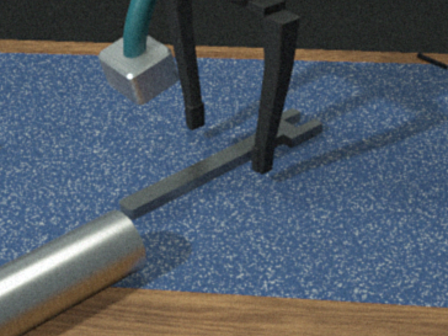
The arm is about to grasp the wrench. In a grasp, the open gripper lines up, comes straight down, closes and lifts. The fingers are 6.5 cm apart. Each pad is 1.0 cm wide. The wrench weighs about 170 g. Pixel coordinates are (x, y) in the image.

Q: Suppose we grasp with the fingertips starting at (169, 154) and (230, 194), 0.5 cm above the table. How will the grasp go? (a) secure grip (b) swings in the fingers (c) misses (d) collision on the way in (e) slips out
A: a
